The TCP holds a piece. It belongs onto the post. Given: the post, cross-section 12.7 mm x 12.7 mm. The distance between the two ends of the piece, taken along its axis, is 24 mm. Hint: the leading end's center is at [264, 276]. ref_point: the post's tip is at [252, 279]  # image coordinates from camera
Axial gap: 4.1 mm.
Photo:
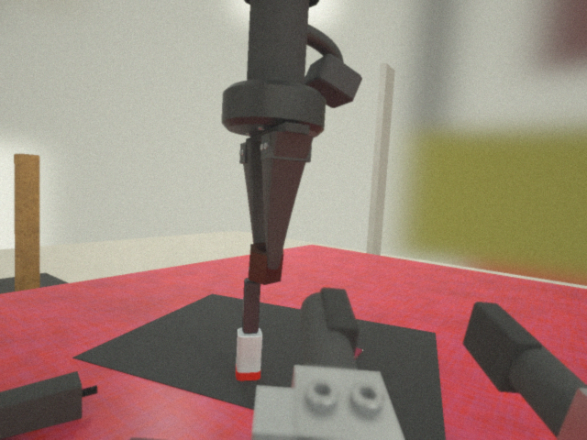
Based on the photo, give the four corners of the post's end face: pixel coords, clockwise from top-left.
[245, 277], [258, 277], [259, 280], [246, 280]
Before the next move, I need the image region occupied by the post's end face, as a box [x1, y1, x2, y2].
[245, 277, 259, 280]
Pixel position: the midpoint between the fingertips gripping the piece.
[266, 264]
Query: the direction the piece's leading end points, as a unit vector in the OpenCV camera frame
[-0.11, 0.95, 0.30]
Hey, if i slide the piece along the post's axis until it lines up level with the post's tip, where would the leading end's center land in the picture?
[264, 281]
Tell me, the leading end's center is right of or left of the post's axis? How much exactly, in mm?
9.4 mm right
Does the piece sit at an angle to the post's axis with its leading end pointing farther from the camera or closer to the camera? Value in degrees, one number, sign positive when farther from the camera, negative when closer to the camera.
+13
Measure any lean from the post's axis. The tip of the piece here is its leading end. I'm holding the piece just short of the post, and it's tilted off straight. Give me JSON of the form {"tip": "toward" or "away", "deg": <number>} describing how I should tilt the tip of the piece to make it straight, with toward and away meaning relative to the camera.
{"tip": "toward", "deg": 13}
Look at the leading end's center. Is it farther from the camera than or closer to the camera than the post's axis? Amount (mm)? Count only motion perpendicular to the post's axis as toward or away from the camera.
Unclear from this view: probably between 18.0 mm closer and 4.0 mm closer. I'd look again from closer, or from another side.
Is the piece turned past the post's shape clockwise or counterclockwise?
counterclockwise
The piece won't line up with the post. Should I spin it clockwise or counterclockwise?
Spin it 25° clockwise.
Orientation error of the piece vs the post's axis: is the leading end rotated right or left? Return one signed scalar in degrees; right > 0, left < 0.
-2
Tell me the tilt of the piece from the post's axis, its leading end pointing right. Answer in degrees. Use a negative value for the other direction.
-2
